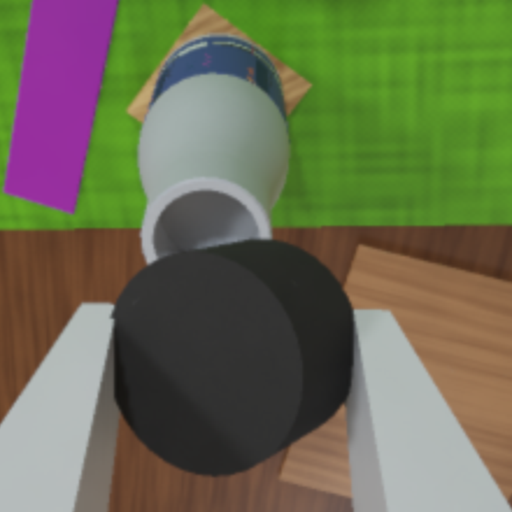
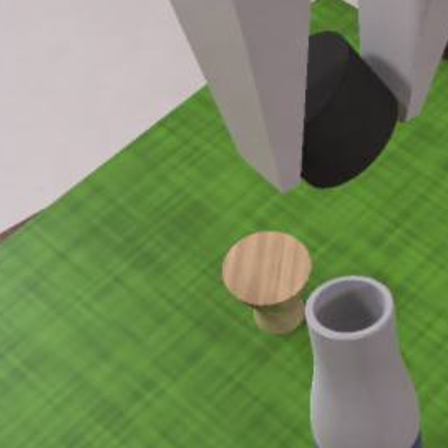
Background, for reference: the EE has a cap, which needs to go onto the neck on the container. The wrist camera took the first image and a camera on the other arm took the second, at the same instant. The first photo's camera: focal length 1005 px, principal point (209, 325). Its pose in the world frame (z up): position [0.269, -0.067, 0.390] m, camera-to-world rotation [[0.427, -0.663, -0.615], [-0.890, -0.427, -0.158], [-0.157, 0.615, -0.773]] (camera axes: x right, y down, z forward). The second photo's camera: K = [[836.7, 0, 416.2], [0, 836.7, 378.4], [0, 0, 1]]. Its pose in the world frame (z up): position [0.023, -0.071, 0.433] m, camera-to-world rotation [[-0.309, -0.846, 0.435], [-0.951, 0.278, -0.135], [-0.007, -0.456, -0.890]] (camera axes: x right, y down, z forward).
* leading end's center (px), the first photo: (265, 339)
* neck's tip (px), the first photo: (206, 240)
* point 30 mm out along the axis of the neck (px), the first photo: (200, 308)
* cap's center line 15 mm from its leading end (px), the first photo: (218, 358)
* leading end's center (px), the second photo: (348, 137)
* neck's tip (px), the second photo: (349, 305)
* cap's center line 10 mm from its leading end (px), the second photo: (323, 112)
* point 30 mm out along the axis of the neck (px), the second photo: (338, 227)
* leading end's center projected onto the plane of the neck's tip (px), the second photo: (365, 278)
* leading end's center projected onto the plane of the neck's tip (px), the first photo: (261, 217)
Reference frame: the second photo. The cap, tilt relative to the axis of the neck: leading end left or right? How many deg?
32 deg right
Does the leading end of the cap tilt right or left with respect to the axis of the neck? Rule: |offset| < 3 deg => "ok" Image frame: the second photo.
right
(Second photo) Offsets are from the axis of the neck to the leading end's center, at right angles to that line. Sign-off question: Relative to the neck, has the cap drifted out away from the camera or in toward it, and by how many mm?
Out away from the camera, 10.7 mm
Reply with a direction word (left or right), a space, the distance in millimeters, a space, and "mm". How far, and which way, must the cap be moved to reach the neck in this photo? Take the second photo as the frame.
left 5.8 mm
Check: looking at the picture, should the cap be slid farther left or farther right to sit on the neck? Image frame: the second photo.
Farther left
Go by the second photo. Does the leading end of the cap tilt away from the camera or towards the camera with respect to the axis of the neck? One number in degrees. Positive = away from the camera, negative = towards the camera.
+5
